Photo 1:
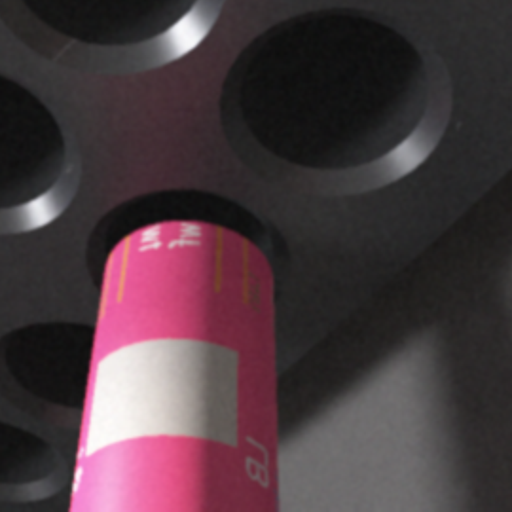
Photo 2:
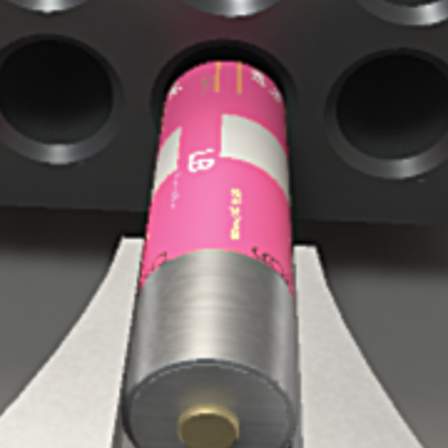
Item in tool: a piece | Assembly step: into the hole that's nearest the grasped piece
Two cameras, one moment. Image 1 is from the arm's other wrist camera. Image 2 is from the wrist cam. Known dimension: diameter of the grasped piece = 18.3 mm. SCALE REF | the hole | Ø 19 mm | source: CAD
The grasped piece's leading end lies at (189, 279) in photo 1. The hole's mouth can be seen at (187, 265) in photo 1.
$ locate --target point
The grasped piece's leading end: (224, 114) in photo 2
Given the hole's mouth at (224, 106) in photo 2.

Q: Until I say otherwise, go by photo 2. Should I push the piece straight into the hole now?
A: Yes. It's lined up and straight, so push it straight in.

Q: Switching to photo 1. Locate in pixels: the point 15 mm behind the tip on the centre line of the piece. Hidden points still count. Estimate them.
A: (182, 386)

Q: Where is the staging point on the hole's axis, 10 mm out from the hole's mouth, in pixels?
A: (183, 332)

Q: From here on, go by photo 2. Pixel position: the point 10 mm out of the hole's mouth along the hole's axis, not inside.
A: (223, 139)

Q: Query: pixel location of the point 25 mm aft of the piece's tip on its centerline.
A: (220, 207)

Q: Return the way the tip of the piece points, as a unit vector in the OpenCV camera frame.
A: [0.13, -0.58, 0.80]

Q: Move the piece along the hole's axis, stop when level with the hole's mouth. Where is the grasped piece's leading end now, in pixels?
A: (225, 108)

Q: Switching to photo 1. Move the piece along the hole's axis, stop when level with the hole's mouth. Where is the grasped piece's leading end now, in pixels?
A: (190, 265)
